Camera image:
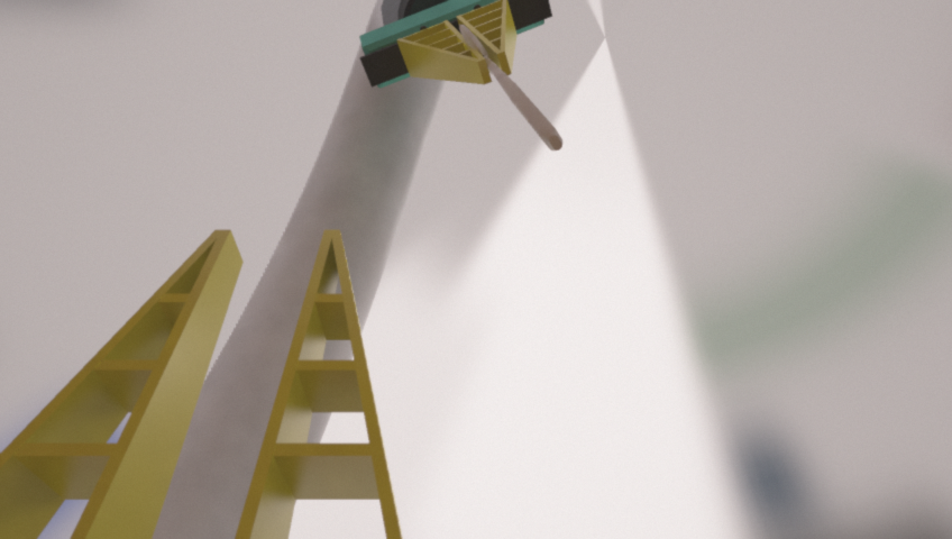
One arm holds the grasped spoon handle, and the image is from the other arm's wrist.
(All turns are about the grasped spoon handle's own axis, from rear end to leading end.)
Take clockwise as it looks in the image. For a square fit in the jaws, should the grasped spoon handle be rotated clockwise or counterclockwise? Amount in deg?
17 degrees clockwise
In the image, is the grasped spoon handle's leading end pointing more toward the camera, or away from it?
toward
